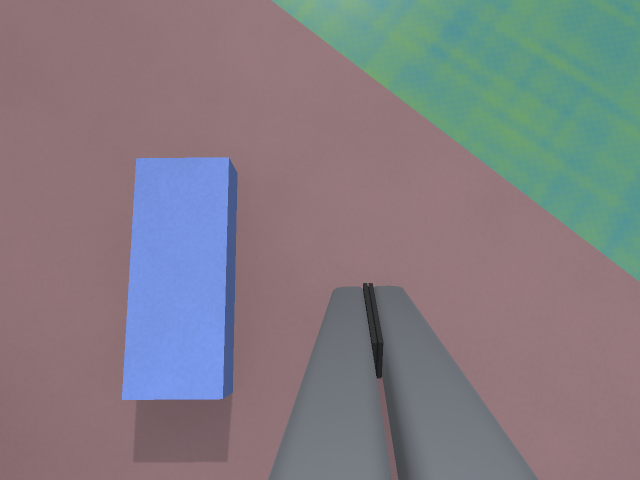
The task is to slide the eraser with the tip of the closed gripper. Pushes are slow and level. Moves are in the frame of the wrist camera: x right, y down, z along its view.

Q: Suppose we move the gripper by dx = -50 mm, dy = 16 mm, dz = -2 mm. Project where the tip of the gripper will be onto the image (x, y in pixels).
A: (144, 371)

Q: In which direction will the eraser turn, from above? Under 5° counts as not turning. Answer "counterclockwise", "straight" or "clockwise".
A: clockwise
